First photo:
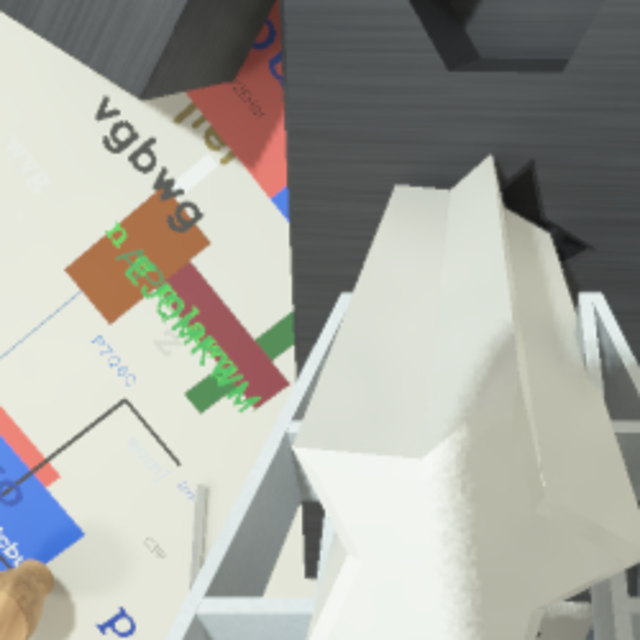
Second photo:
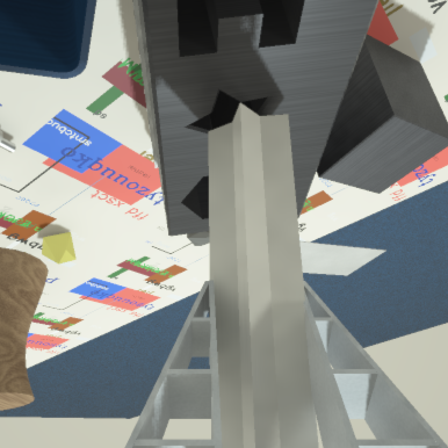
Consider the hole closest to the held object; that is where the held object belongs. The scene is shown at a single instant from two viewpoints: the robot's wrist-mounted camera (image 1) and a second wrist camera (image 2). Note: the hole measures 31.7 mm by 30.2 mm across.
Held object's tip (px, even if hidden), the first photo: (465, 232)
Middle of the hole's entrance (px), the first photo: (503, 246)
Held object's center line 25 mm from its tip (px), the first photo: (464, 263)
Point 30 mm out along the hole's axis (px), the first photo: (480, 286)
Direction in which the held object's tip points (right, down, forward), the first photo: [0.00, -0.26, 0.97]
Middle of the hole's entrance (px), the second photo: (231, 121)
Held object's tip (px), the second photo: (250, 129)
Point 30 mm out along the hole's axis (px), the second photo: (246, 185)
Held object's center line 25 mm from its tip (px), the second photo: (252, 182)
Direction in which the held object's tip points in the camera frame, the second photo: [0.00, -0.92, 0.40]
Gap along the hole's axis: 2 mm
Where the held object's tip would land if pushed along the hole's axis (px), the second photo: (248, 124)
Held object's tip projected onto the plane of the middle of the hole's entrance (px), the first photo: (467, 230)
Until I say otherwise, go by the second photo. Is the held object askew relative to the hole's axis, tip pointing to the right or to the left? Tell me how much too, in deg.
9 deg right
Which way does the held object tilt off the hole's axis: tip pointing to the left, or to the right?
Right
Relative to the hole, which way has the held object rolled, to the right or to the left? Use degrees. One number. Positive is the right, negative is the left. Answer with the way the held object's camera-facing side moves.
0
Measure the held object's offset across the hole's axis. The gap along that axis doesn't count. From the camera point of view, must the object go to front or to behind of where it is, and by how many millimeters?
To front, 5 mm
